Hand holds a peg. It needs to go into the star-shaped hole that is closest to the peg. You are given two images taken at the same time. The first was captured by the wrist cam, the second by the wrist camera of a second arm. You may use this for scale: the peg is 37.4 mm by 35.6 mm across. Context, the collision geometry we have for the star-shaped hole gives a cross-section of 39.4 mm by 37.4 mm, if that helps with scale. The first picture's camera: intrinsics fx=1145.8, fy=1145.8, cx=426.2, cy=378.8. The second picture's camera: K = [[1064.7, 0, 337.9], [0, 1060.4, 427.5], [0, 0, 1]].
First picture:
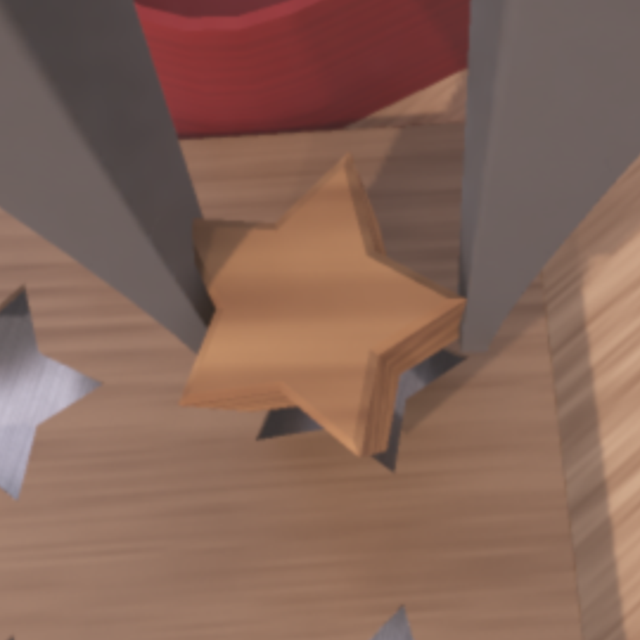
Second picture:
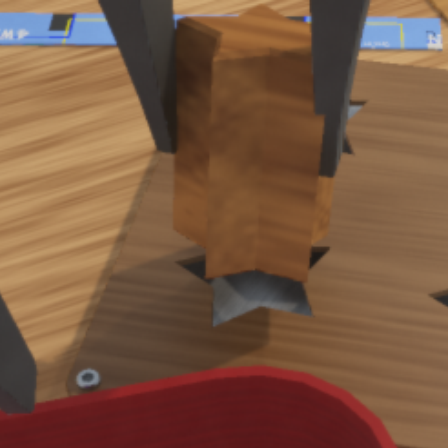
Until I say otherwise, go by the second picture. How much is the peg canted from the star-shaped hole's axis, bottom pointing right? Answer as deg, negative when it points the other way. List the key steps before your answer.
Bottom at x=252, y=248
50 mm back along its center line: x=266, y=39
If it were straight, that would be at x=239, y=66
The difference has a component of 28.9 px right
At about 4.9 px/mm, that's 28.9 / 4.9 = 5.9 mm
Its upper end leans asin(5.9 / 50) = 7° that way, so its bottom points left
Final answer: -7

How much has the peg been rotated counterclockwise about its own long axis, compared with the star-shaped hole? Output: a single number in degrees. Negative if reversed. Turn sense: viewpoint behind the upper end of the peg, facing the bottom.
-2

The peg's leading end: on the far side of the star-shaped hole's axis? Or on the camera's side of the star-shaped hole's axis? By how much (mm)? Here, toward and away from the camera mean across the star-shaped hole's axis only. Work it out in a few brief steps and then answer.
The second picture: bottom at x=252, y=248, star-shaped hole at x=256, y=272
The first picture: bottom at x=346, y=338, star-shaped hole at x=350, y=365
Let g be the gap along the axis, d the offset away from the second picture's camera, and s the offset to the right in the second picture
s ≈ -0.5 mm
In the second picture it looks 5.6 mm out along the axis: 0.71 g + 0.7 d = 5.6
In the first picture it looks 4.5 mm out along the axis: 0.32 g - 0.94 d - 0.14 s = 4.5
Solving: g = 9.4 mm, d = -1.5 mm
Final answer: 1.5 mm to the camera's side

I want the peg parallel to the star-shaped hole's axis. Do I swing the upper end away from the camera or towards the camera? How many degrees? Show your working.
If it were straight, the peg would be seen about 47° from end-on
It's seen about 60° from end-on
Its upper end leans 60 - 47 = 13° away from the camera, so its bottom points towards the camera
Final answer: 13 degrees towards
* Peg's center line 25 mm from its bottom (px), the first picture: x=329, y=325
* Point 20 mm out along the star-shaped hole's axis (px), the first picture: x=342, y=325
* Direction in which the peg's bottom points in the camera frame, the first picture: [0.03, 0.04, 1.00]
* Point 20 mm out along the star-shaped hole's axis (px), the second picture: x=251, y=210
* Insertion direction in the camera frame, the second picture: [-0.01, 0.60, 0.80]
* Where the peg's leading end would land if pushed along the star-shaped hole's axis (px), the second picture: x=254, y=277
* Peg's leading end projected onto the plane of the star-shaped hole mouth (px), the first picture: x=349, y=356

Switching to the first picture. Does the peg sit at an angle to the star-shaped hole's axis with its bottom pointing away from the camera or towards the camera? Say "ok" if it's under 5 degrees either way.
Away
